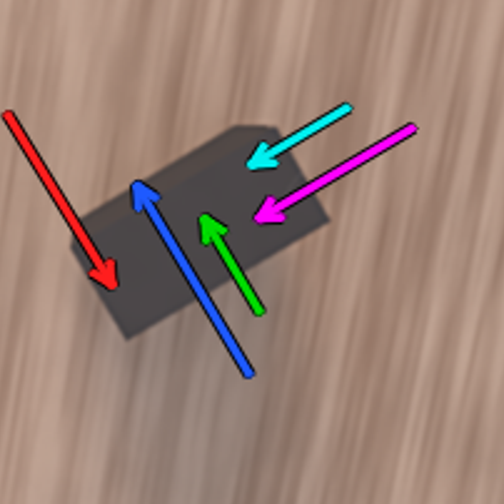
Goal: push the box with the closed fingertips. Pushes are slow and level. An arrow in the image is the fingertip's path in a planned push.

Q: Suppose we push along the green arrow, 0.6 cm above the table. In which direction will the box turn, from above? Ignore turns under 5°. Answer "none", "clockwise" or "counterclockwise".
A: counterclockwise
